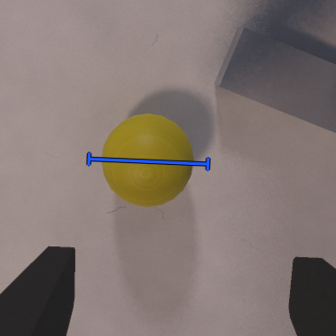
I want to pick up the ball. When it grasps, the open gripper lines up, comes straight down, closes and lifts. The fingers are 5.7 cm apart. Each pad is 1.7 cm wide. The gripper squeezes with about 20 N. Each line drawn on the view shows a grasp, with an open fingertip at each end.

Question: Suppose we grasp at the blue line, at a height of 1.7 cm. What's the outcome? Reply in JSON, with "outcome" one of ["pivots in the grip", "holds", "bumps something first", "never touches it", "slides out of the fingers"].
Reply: {"outcome": "holds"}
